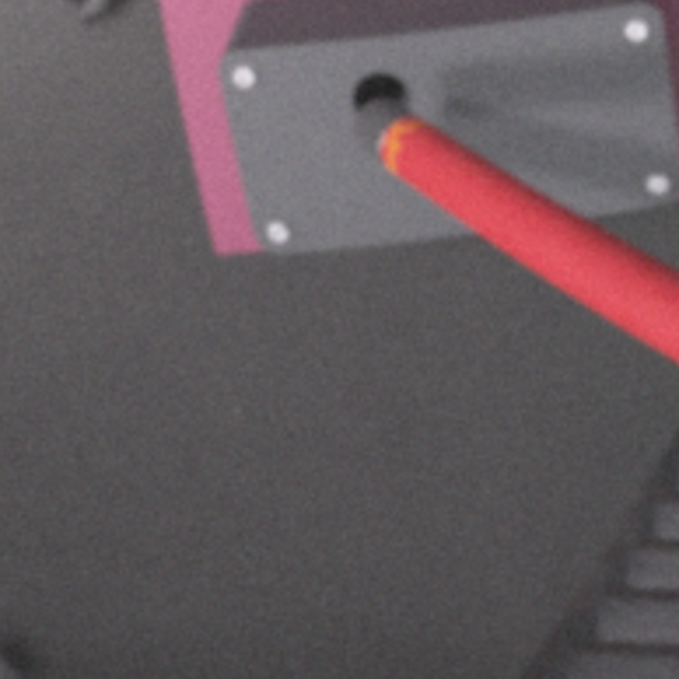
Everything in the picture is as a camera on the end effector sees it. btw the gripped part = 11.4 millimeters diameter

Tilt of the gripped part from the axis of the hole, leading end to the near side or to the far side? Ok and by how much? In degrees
Far side, 4°

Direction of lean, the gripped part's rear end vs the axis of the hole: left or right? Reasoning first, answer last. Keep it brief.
Leading end at (378, 124)
50 mm back along its center line: (522, 220)
If it were straight, that would be at (373, 245)
The difference has a component of 149.8 px right
At about 6.37 px/mm, that's 149.8 / 6.37 = 23.5 mm
Its rear end leans asin(23.5 / 50) = 28° that way, so its leading end points left
Final answer: Right

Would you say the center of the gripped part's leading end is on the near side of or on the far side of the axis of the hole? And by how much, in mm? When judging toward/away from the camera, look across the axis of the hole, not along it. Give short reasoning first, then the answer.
Leading end at (378, 124), hole at (381, 99)
Gap along the axis ≈ 15.7 mm
Pushed straight in, it lands at (379, 94)
Its miss has a component of 4.8 px to the near side
Scale that way ≈ 4.54 px/mm
Offset = 4.8 / 4.54 = 1.1 mm
Final answer: Near side, 1.1 mm

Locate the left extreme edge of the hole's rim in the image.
(352, 96)

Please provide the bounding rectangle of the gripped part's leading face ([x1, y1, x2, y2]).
[356, 101, 400, 147]

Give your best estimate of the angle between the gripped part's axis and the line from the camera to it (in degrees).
33°
